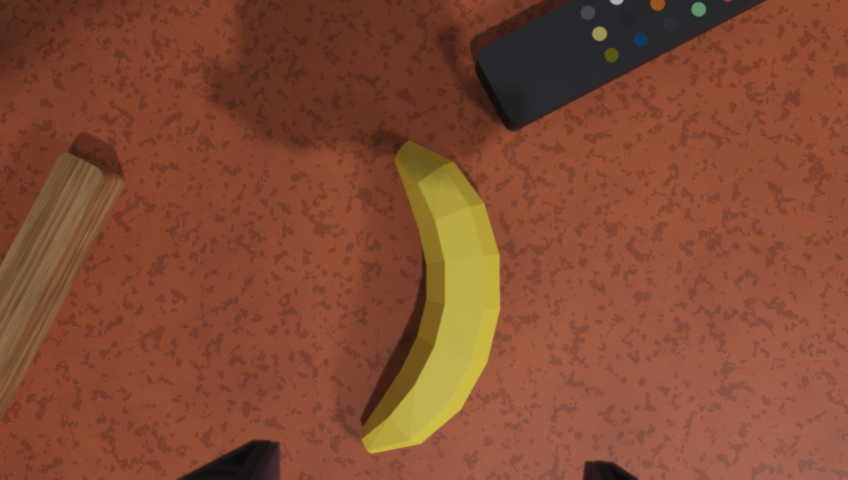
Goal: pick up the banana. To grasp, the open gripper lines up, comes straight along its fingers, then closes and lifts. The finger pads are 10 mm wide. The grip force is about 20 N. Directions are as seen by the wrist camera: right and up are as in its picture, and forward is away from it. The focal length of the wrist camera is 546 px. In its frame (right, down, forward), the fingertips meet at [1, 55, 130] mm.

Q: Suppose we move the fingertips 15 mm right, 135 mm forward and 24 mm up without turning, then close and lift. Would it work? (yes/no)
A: yes
